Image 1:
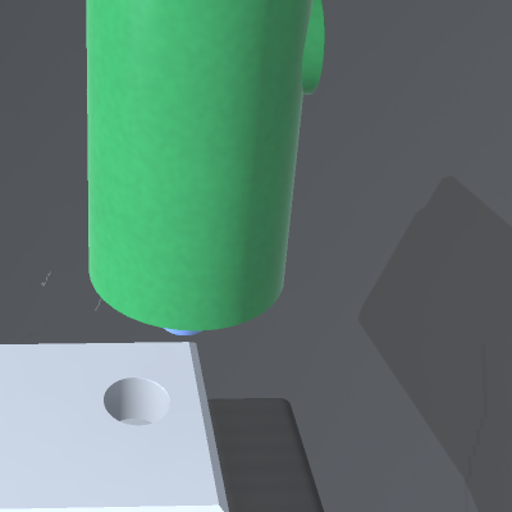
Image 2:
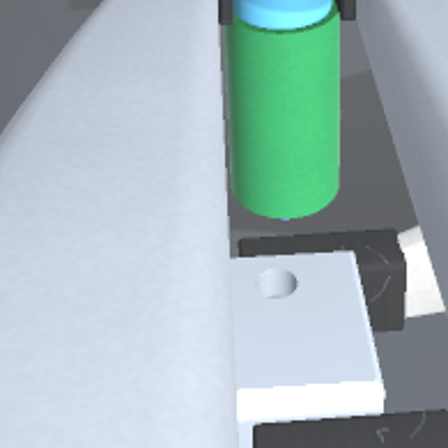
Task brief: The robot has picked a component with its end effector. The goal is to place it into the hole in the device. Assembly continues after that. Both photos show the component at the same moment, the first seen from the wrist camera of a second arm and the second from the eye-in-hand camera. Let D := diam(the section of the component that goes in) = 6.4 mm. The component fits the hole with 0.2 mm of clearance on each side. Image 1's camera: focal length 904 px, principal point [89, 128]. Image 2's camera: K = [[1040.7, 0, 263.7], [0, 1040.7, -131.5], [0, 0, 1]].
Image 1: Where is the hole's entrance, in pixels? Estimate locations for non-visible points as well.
[136, 400]

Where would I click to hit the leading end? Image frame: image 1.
[183, 320]

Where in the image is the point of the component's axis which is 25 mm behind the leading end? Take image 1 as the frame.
[194, 71]

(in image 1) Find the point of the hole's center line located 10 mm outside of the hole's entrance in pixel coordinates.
[139, 321]

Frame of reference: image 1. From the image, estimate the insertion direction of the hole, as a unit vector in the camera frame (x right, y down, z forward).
[0.00, 0.89, 0.45]

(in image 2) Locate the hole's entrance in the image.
[277, 283]

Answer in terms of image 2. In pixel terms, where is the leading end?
[285, 209]

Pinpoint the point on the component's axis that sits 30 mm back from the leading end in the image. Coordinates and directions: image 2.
[282, 51]

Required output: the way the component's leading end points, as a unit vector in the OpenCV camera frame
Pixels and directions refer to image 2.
[0.02, 0.93, 0.38]

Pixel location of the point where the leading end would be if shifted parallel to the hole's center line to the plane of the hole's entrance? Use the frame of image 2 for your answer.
[285, 265]

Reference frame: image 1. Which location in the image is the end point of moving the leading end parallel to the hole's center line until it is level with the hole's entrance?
[177, 412]

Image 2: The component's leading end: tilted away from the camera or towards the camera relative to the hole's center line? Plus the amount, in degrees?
away, 1°

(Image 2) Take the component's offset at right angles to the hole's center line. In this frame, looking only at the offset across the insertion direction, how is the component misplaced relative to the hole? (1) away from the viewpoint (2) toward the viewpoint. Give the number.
1

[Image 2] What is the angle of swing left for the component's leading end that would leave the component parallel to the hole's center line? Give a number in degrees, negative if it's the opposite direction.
1

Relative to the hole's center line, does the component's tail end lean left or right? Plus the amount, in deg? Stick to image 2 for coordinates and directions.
left, 1°

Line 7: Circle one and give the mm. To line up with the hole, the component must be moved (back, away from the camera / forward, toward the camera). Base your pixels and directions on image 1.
Back, away from the camera, 1.2 mm

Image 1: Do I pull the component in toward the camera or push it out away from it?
Push it out away from the camera, 1.2 mm.

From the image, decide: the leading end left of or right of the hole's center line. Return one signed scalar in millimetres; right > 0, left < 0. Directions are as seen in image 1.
4.1

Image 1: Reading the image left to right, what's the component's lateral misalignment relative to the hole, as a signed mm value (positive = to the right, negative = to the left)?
+4.1 mm
